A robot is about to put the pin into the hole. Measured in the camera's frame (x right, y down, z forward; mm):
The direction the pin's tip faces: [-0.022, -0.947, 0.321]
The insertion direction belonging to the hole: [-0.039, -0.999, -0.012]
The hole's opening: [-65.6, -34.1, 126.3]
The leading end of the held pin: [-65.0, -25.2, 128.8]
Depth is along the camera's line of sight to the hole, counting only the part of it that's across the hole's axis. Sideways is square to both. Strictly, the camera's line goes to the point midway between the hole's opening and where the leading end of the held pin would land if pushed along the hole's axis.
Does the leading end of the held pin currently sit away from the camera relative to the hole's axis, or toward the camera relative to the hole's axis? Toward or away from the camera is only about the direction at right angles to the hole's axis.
away
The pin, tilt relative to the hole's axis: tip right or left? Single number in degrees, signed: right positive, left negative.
9
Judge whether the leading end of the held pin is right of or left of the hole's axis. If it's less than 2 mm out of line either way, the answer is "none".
none
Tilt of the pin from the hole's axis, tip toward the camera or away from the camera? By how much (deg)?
away, 17°
